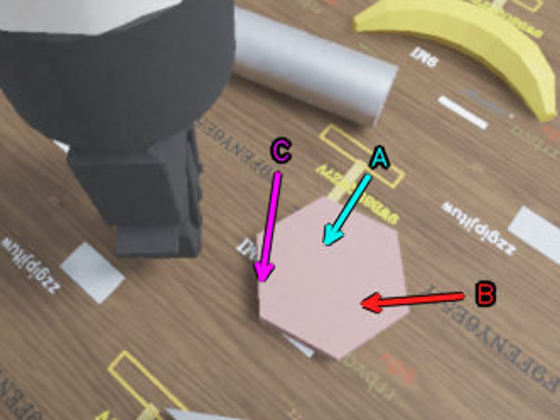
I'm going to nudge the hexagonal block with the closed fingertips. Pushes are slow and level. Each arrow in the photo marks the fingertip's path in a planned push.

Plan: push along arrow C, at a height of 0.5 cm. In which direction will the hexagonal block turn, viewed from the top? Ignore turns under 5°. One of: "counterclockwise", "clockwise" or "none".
counterclockwise
